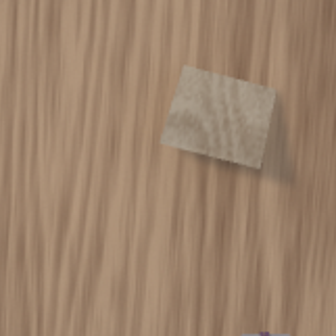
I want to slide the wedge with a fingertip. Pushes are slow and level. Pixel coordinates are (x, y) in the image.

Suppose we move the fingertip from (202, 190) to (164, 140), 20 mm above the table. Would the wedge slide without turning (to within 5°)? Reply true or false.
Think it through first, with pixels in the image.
In the image, it goes mostly up.
The center of mass is at (217, 125).
The push's line passes left of the center of mass.
Pushing up, left of the center of mass, turns it clockwise.
Answer: false
